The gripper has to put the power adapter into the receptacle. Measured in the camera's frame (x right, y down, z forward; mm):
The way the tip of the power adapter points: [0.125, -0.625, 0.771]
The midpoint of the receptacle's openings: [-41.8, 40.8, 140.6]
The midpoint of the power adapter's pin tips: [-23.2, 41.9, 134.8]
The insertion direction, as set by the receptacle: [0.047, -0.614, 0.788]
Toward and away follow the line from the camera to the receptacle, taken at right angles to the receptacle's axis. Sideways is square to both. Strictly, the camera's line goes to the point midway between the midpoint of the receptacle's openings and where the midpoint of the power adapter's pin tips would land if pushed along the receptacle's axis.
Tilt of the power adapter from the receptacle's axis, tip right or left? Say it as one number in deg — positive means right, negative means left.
4
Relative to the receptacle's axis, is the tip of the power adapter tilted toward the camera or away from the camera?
toward
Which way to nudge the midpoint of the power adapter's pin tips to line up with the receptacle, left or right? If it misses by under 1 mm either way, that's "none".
left
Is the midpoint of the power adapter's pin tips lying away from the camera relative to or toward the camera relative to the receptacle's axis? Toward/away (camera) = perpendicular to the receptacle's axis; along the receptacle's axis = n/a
toward
